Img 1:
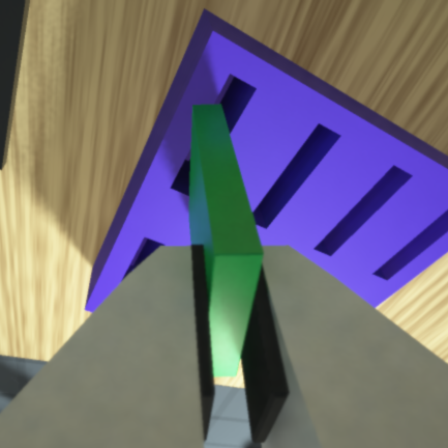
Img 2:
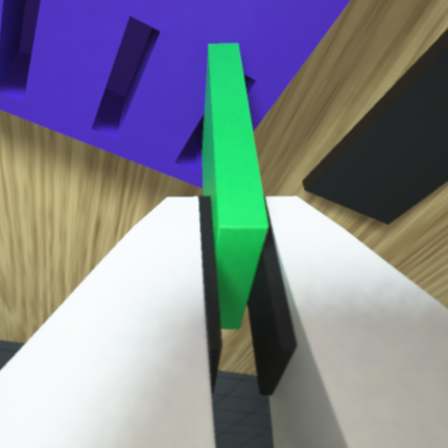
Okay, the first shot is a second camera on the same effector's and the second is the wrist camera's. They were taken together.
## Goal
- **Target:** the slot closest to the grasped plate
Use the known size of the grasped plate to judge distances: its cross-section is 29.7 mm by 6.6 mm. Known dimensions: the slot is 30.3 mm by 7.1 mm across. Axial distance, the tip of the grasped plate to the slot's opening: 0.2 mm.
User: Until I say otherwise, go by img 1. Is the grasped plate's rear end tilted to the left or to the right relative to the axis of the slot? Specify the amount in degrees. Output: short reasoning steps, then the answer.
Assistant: Tip at (202, 165)
50 mm back along its center line: (224, 305)
If it were straight, that would be at (225, 306)
The difference has a component of 0.7 px to the left
At about 5.97 px/mm, that's 0.7 / 5.97 = 0.1 mm
Its rear end leans asin(0.1 / 50) = 0° that way
Final answer: 0 deg
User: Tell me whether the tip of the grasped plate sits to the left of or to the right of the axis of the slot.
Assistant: Left
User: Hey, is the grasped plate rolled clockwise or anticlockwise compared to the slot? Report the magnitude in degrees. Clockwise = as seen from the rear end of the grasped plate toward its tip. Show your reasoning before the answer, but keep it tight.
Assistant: Across its tip, its midline runs from (190, 166) to (215, 165)
Matched to the slot, that would run from (191, 160) to (213, 170)
So it's rolled about 26° anticlockwise
Final answer: Anticlockwise, 26 deg
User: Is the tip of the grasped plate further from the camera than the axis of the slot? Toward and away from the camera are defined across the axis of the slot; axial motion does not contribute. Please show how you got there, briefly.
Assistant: Img 1: tip at (202, 165), slot at (209, 143)
Img 2: tip at (217, 105), slot at (211, 125)
Let g be the gap along the axis, d the offset away from img 1's camera, and s the offset to the right in img 1
s ≈ -2.5 mm
In img 1 it looks 4.9 mm out along the axis: 0.42 g + 0.91 d + 0.03 s = 4.9
In img 2 it looks -4.6 mm out along the axis: 0.55 g - 0.83 d + 0.1 s = -4.6
Solving: g = 0.2 mm, d = 5.4 mm
Final answer: Yes
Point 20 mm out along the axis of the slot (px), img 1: (217, 184)
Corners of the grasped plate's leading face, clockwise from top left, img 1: (192, 104), (221, 103), (211, 214), (188, 215)
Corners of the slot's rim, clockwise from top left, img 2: (230, 67), (256, 80), (196, 171), (174, 162)
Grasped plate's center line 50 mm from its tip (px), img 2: (229, 265)
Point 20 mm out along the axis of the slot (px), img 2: (213, 175)
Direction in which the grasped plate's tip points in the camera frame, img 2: [0.04, -0.80, 0.60]
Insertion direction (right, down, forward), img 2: [0.05, -0.79, 0.61]
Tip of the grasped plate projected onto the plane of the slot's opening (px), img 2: (217, 105)
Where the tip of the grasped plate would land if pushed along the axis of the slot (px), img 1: (202, 165)
